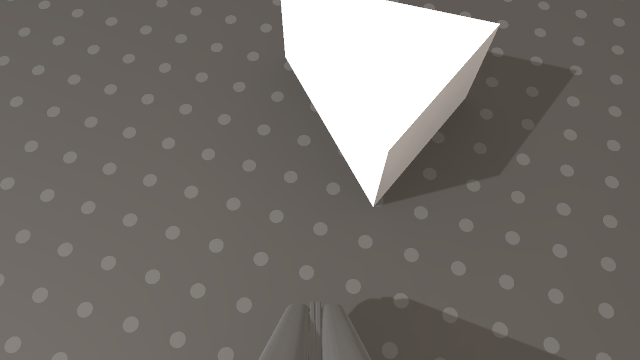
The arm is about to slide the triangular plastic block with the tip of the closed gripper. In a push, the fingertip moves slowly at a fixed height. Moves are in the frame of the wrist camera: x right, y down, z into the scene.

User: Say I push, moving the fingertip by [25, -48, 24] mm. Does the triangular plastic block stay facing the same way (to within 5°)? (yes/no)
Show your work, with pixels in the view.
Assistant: The push goes from [315, 323] to [418, 98].
In the view, it goes mostly up.
The center of mass is at [379, 84]. Projected to the push's height, it's at [377, 94].
The push's line passes right of the center of mass.
Pushing up, right of the center of mass, turns it counterclockwise.
Answer: no

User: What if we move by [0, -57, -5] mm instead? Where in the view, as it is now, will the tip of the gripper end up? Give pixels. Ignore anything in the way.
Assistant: [314, 22]

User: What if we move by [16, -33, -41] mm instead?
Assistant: [456, 137]

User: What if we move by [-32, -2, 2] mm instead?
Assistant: [155, 308]
